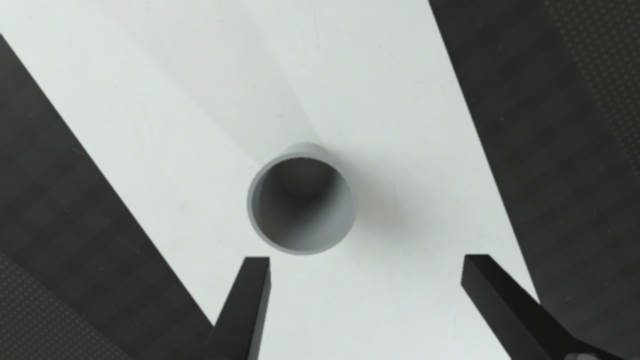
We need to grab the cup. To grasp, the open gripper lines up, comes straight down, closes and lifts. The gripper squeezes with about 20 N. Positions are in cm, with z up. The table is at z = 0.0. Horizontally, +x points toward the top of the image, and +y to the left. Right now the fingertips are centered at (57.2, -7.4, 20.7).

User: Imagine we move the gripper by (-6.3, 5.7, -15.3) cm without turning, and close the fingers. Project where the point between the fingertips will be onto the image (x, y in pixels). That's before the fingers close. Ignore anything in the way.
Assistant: (264, 236)

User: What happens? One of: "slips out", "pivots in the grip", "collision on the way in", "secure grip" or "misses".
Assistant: collision on the way in

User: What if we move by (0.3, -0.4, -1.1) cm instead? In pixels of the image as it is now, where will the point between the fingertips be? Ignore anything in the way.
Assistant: (372, 248)

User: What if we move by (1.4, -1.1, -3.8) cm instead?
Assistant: (381, 193)

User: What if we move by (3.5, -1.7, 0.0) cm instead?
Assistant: (425, 172)

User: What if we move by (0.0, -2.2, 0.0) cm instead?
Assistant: (432, 270)
